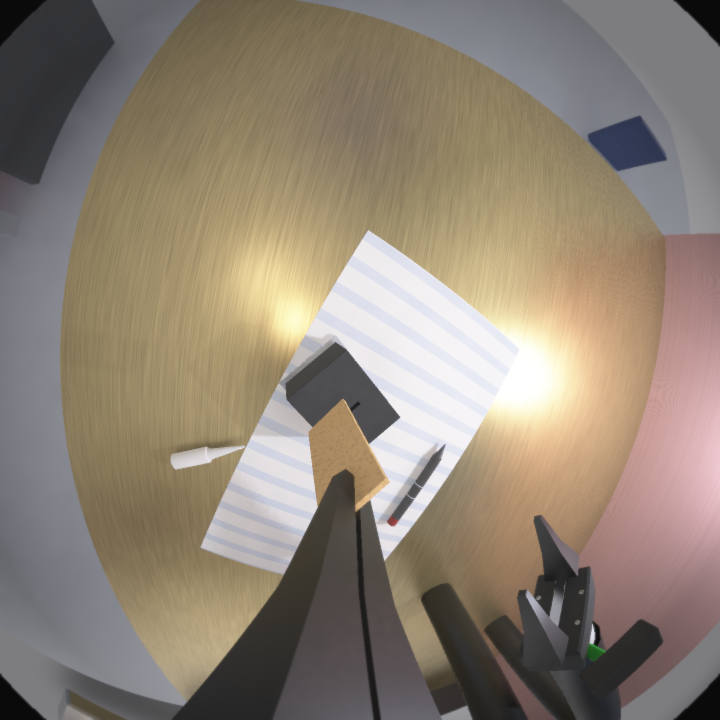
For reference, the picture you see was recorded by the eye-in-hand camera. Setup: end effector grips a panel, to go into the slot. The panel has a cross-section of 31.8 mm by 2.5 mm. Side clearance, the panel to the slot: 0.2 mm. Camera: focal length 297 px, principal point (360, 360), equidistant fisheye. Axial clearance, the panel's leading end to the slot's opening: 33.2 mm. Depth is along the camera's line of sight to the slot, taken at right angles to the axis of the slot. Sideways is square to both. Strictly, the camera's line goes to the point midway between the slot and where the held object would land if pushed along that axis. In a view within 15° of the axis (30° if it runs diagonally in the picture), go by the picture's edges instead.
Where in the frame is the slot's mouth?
(343, 416)
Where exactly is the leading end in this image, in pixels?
(326, 416)
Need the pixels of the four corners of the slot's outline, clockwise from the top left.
(326, 427), (358, 401), (360, 404), (328, 430)
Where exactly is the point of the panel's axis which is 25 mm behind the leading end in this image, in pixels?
(330, 431)
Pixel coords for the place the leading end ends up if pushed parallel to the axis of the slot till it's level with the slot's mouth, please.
(319, 400)
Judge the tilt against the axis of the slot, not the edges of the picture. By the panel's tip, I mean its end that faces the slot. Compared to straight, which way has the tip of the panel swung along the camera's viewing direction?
Away from the camera
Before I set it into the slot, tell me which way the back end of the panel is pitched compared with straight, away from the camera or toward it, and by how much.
Toward the camera by 2°
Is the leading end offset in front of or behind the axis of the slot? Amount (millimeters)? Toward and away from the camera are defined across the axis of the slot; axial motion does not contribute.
19.9 mm in front
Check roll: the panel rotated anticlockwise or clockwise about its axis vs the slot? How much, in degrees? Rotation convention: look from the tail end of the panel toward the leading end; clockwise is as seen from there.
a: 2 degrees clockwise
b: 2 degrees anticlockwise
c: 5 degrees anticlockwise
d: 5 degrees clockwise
c
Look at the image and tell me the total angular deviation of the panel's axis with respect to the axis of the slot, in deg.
3
